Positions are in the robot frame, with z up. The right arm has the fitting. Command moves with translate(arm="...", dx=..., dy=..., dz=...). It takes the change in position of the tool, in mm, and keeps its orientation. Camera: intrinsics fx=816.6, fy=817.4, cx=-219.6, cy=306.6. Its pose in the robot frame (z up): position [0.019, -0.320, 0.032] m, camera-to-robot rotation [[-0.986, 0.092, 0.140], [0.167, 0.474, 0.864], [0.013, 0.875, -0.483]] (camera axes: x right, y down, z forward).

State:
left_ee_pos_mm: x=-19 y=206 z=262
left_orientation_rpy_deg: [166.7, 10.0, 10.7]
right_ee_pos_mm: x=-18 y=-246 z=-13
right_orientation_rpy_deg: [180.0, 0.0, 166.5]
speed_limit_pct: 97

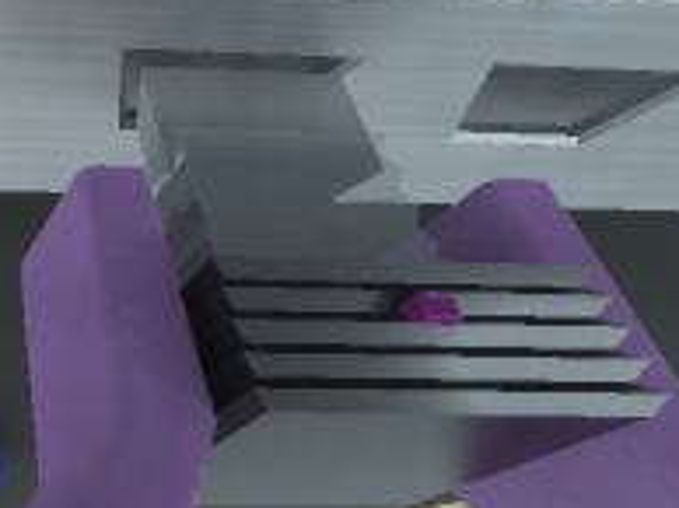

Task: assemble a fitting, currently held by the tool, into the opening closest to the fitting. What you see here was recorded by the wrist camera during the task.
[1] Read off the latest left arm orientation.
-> [166.7, 10.0, 10.7]

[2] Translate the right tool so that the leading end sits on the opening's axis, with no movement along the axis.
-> translate(arm="right", dx=0, dy=0, dz=0)
